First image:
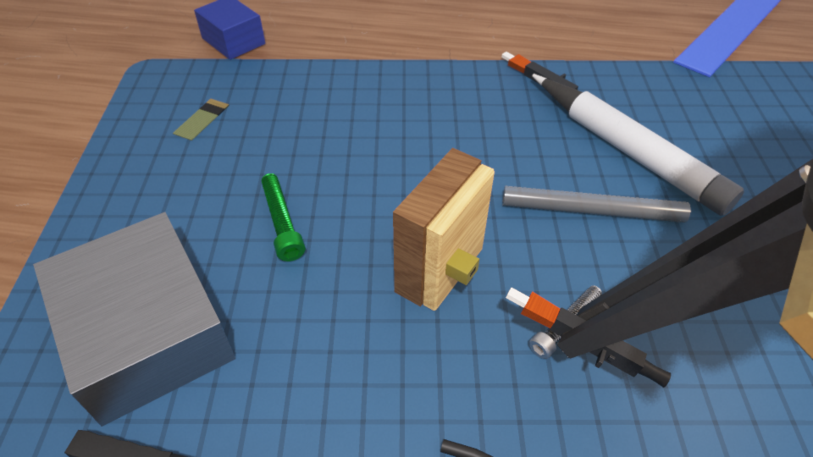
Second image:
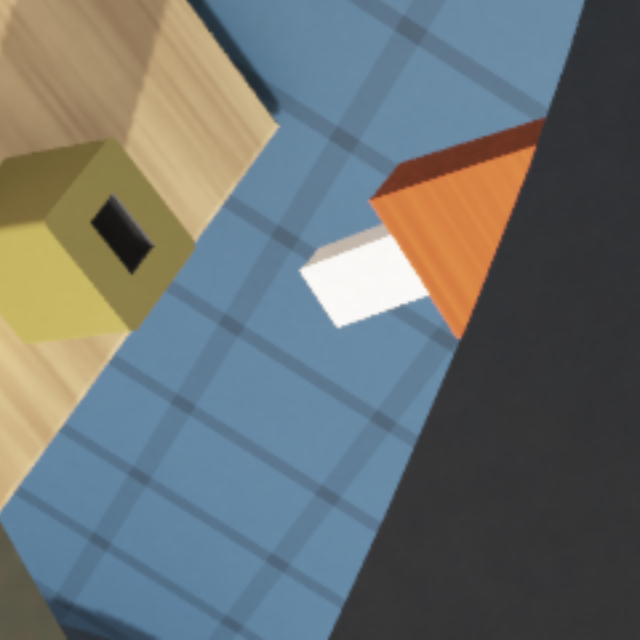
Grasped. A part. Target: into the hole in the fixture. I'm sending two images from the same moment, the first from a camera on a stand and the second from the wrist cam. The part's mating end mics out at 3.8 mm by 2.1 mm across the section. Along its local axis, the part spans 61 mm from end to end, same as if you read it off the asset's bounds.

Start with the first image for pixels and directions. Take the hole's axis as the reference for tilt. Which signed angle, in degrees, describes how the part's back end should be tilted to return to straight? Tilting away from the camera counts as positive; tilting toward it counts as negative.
-11°
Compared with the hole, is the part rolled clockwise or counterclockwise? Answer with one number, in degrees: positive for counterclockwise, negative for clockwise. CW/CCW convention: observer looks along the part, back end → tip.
-10
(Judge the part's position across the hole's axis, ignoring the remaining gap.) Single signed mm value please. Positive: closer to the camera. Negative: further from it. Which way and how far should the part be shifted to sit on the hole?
-4.6
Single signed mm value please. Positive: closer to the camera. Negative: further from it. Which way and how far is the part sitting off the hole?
4.6
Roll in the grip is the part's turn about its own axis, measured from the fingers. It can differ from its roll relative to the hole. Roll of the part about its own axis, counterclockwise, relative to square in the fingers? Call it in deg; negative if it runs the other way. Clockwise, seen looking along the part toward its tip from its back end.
0
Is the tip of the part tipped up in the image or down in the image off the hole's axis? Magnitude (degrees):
up, 2°
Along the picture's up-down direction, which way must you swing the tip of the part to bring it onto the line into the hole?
Downward
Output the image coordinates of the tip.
(508, 292)
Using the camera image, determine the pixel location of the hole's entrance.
(472, 272)
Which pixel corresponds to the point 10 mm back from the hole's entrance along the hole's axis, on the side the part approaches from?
(496, 284)
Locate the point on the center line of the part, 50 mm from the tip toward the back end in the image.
(637, 364)
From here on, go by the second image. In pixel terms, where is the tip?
(326, 288)
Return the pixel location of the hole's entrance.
(122, 233)
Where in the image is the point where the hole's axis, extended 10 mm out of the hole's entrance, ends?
(244, 214)
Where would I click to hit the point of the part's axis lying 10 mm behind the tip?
(469, 235)
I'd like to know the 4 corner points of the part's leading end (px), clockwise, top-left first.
(316, 249), (353, 306), (336, 327), (299, 270)
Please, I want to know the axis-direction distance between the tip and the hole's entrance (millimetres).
16.2 mm
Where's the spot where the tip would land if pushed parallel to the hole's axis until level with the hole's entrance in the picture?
(122, 314)
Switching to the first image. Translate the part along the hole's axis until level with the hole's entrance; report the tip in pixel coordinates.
(469, 272)
